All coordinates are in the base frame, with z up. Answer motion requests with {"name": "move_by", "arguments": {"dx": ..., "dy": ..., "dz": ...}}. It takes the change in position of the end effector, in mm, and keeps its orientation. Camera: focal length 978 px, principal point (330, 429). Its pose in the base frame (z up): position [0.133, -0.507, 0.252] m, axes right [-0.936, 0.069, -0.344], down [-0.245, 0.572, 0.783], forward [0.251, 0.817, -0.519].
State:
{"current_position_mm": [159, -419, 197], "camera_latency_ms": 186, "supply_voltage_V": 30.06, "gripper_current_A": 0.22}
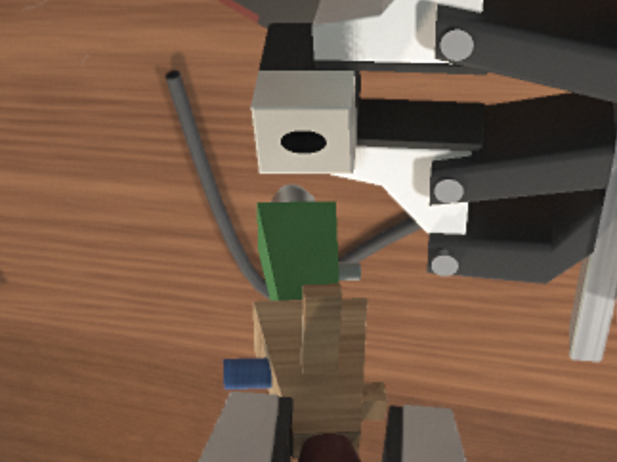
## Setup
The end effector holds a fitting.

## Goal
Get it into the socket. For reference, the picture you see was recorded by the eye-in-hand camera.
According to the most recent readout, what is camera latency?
186 ms

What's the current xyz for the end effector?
[159, -419, 197]

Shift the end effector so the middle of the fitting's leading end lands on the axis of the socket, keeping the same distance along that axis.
{"name": "move_by", "arguments": {"dx": -1, "dy": -3, "dz": -1}}

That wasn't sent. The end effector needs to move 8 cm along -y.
{"name": "move_by", "arguments": {"dx": 0, "dy": -80, "dz": 0}}
